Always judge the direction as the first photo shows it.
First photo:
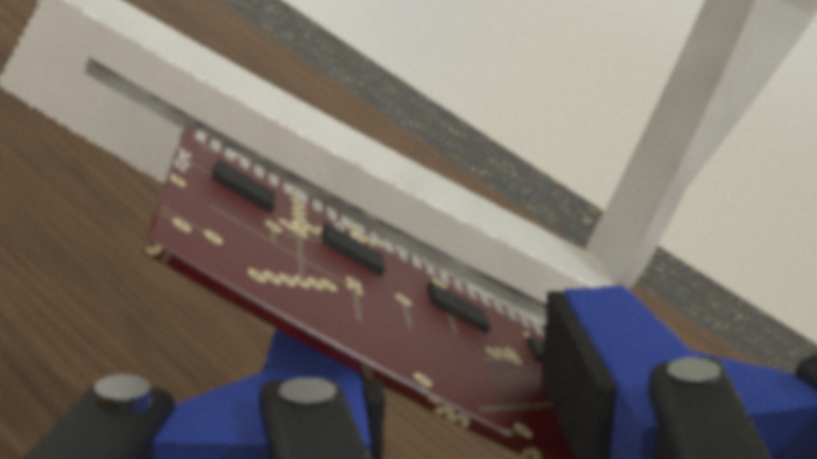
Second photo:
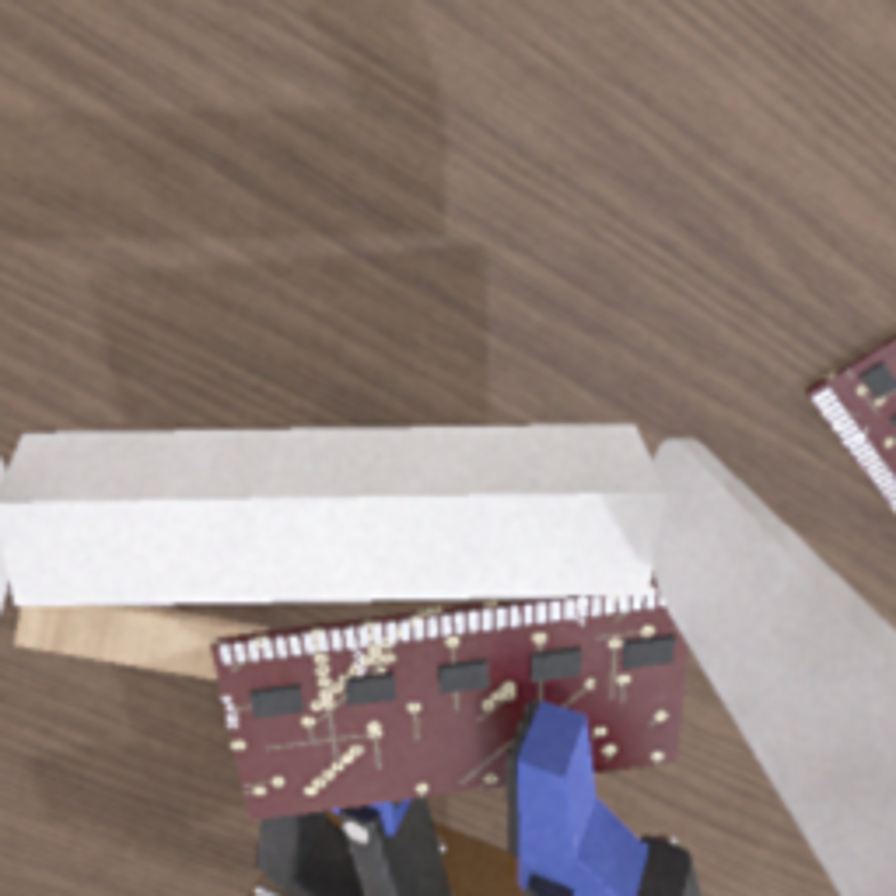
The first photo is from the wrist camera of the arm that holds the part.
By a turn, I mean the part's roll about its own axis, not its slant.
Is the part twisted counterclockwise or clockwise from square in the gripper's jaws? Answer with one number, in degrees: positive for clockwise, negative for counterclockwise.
32
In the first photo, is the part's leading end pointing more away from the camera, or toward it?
away
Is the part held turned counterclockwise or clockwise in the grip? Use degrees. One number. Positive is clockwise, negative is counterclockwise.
32
